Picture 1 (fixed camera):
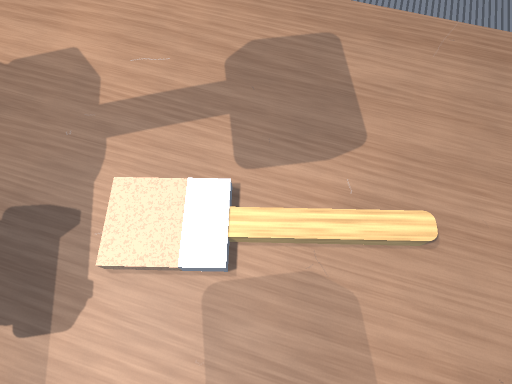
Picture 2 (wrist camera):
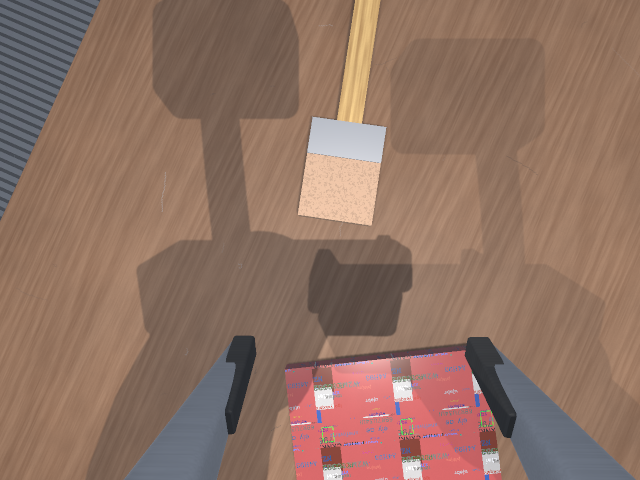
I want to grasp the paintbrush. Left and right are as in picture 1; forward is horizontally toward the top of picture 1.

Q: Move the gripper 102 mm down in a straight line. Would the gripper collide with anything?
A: No
